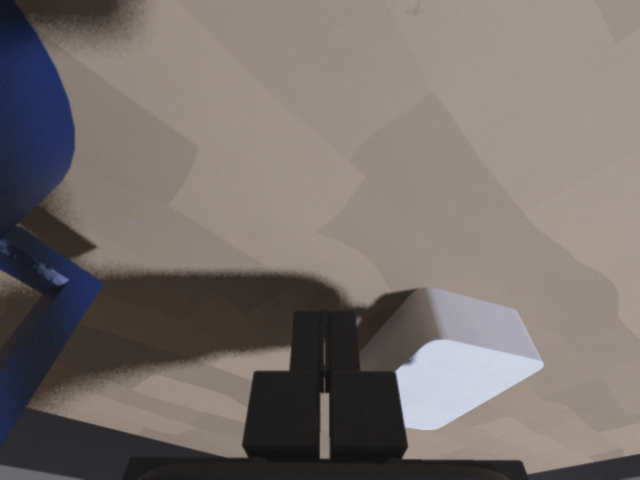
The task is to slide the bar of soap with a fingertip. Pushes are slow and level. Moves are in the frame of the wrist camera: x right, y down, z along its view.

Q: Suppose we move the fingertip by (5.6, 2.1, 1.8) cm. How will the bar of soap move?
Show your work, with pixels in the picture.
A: The push goes from (324, 321) to (445, 357).
In the picture, it goes mostly right.
The center of mass is at (427, 368).
The push's line passes above the center of mass.
Pushing right, above the center of mass, turns it clockwise.
Answer: It slides, and turns clockwise by about 30° (seen from above).
